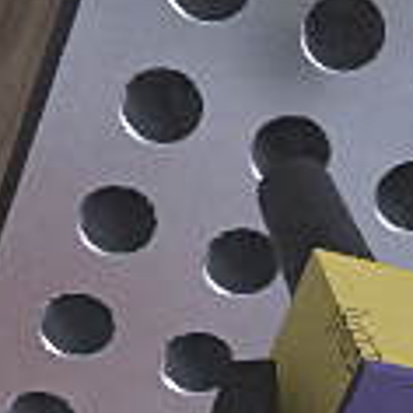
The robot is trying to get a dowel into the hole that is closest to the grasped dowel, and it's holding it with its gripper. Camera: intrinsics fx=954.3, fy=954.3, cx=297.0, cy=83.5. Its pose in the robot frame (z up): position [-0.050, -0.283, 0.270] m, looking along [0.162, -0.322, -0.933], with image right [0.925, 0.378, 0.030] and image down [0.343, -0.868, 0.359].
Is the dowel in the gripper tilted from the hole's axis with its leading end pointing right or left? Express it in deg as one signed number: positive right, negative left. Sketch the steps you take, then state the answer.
Leading end at (293, 187)
30 mm back along its center line: (358, 334)
If it were straight, that would be at (301, 338)
The difference has a component of 56.4 px right
At about 10.88 px/mm, that's 56.4 / 10.88 = 5.2 mm
Its tail end leans asin(5.2 / 30) = 10° that way, so its leading end points left
So: -10
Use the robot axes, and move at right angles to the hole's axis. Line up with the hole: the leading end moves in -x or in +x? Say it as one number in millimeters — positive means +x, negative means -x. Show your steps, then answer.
Move right ≈ 0.0 mm, along [0.91, 0.42, 0.00]
Move away from the camera ≈ 4.8 mm, along [0.42, -0.91, 0.00]
x: 0.0 × 0.91 + 4.8 × 0.42 = 2.0 mm
So: 2.0
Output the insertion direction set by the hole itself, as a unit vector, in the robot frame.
[0.00, 0.00, -1.00]
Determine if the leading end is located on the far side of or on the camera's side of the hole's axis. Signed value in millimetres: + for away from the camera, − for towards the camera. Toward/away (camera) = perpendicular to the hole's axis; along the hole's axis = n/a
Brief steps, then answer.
Leading end at (293, 187), hole at (291, 153)
Gap along the axis ≈ 19.8 mm
Pushed straight in, it lands at (289, 122)
Its miss has a component of 30.8 px towards the camera
Scale that way ≈ 6.46 px/mm
Offset = 30.8 / 6.46 = 4.8 mm
So: -4.8
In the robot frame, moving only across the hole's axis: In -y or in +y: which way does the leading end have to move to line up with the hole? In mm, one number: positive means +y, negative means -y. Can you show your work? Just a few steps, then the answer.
Move right ≈ 0.0 mm, along [0.91, 0.42, 0.00]
Move away from the camera ≈ 4.8 mm, along [0.42, -0.91, 0.00]
y: 0.0 × 0.42 + 4.8 × -0.91 = -4.4 mm
So: -4.4
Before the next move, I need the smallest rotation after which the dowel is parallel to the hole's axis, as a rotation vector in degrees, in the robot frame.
[4, -9, 0]
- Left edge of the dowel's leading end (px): (264, 191)
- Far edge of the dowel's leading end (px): (294, 213)
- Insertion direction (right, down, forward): [-0.03, -0.36, 0.93]
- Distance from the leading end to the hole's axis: 4.8 mm
